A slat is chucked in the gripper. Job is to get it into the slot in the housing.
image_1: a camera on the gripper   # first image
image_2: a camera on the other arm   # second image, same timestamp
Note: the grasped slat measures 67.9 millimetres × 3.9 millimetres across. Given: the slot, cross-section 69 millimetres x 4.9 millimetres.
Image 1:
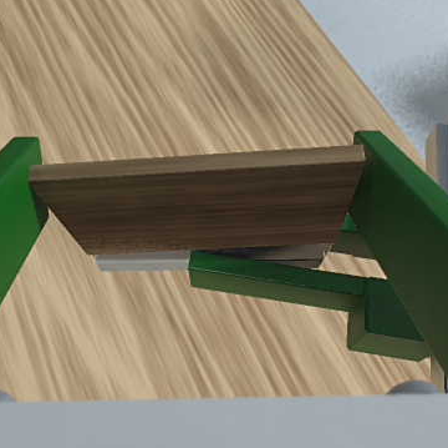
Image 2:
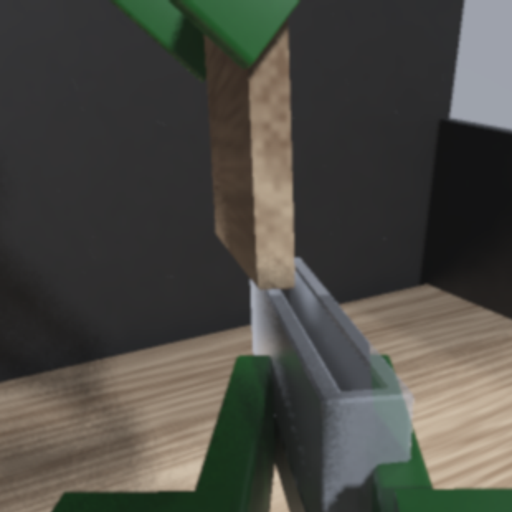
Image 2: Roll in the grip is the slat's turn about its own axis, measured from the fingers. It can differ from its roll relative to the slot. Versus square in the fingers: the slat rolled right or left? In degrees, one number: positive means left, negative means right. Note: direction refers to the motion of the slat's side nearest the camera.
0
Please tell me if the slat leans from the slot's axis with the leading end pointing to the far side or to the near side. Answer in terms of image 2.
Near side
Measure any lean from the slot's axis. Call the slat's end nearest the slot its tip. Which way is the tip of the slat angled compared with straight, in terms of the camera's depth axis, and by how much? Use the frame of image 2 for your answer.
Toward the camera, 5°
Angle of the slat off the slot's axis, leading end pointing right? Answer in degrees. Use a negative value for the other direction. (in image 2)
1
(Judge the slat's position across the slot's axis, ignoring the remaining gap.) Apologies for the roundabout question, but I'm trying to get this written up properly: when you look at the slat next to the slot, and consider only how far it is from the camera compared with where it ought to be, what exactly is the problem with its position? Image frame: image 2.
It's too close to the camera
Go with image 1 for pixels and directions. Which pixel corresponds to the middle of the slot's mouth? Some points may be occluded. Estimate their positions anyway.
(210, 222)
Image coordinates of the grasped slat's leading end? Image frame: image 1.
(209, 242)
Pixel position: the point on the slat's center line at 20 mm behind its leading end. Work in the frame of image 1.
(203, 213)
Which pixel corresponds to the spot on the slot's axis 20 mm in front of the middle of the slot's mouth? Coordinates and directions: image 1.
(211, 192)
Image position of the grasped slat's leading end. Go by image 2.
(244, 253)
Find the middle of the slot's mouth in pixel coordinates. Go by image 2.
(308, 307)
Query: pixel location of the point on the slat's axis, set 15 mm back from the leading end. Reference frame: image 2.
(238, 146)
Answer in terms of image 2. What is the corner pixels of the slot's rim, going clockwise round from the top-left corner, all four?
(264, 261), (289, 260), (384, 387), (341, 390)
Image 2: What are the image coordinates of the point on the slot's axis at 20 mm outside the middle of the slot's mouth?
(307, 171)
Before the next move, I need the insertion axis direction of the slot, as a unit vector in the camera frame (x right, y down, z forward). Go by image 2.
[0.00, 0.92, 0.39]
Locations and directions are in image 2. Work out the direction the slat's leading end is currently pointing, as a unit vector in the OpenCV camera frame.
[0.02, 0.95, 0.31]
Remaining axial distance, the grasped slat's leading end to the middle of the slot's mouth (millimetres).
8.5 mm
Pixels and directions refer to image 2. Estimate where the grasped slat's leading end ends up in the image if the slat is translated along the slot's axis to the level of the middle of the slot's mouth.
(246, 309)
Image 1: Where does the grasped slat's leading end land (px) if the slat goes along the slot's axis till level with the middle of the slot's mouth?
(209, 253)
